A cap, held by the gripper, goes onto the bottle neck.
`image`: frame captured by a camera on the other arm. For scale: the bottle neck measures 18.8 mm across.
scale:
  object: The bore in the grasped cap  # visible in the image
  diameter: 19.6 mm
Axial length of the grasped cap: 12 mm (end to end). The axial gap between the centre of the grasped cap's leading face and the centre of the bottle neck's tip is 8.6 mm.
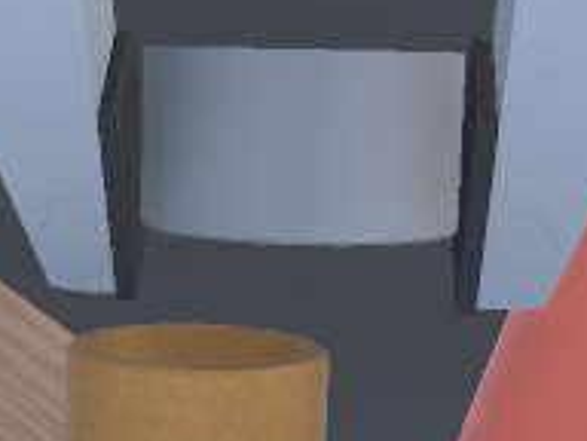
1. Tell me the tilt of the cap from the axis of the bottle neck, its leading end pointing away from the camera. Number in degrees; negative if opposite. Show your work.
If it were straight, the cap would be seen about 84° from end-on
It's seen about 84° from end-on
Its tail end leans 84 - 84 = 0°
Answer: 0

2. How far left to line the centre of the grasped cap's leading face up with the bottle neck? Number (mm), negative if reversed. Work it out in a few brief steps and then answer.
Leading end at [296, 226], bottle neck at [197, 345]
Gap along the axis ≈ 8.6 mm
Pushed straight on, it lands at [292, 346]
Its miss has a component of 95.7 px right
Scale that way ≈ 14.03 px/mm
Offset = 95.7 / 14.03 = 6.8 mm
Answer: +6.8
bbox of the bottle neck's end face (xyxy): [66, 322, 328, 371]
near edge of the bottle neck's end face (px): [192, 371]
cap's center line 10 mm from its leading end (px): [301, 85]
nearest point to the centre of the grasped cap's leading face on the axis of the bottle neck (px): [200, 225]
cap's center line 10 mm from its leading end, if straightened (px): [301, 85]
